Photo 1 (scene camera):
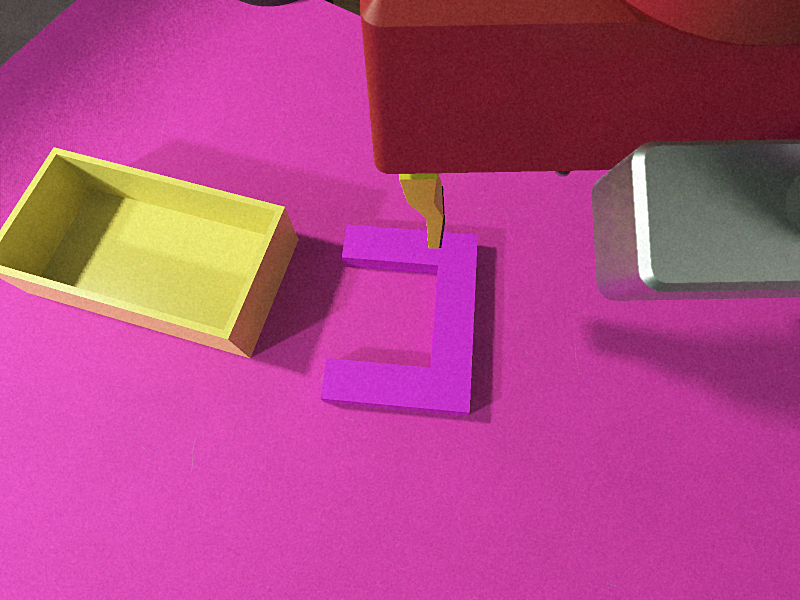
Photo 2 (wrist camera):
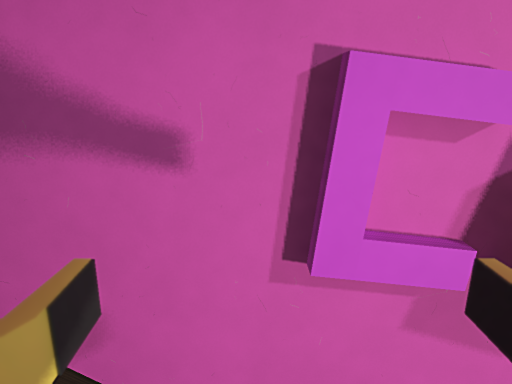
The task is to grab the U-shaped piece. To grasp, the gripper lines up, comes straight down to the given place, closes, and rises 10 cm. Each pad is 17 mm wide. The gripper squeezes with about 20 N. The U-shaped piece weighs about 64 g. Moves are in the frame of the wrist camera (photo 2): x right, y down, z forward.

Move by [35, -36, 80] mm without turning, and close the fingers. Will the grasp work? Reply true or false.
true

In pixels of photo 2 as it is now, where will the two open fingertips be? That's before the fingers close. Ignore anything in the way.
[239, 172] and [446, 172]

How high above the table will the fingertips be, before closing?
5 mm
